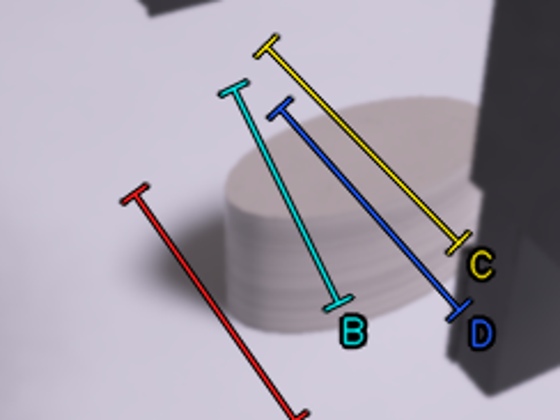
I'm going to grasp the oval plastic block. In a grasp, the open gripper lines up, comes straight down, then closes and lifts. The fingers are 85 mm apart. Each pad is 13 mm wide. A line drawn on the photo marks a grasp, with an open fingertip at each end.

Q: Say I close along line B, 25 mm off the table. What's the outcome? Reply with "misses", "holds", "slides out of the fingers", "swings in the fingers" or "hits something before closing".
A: holds
